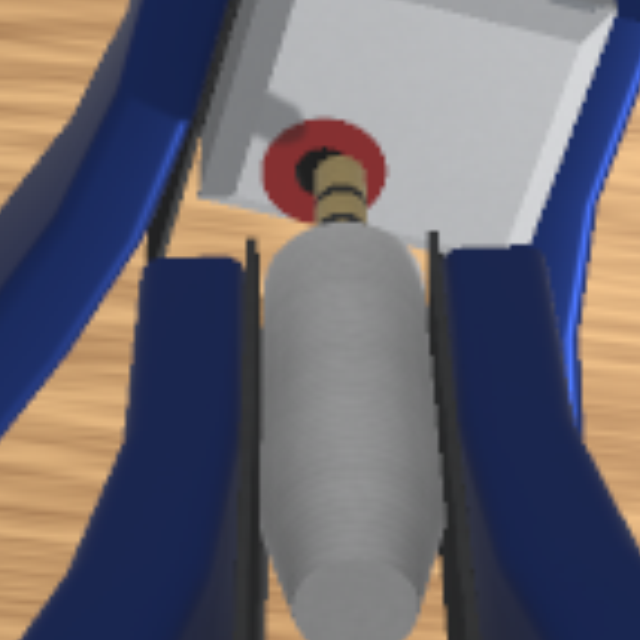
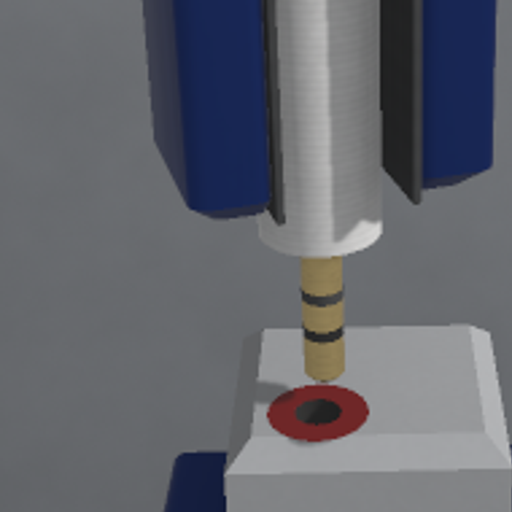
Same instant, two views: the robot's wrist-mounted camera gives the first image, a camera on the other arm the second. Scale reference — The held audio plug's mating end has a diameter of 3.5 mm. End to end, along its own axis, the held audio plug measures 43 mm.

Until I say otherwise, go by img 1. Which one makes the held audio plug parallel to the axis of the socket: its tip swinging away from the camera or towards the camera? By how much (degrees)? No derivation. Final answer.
0°

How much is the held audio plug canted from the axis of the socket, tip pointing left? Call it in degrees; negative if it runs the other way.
0

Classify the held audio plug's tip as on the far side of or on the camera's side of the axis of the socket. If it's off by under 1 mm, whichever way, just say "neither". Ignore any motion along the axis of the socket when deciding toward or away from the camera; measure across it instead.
camera's side
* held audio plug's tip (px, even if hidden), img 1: [339, 173]
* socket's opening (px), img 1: [323, 172]
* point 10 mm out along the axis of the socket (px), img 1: [325, 251]
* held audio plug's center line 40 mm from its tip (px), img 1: [354, 568]
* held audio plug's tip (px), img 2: [324, 374]
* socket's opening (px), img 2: [318, 412]
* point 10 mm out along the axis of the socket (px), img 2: [314, 310]
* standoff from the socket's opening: 2.7 mm
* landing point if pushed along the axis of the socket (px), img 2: [325, 401]
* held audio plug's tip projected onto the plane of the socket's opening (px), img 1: [339, 153]

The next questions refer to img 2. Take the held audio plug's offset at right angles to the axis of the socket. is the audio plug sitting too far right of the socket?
yes

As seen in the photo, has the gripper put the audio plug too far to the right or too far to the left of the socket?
It has put it too far to the right.
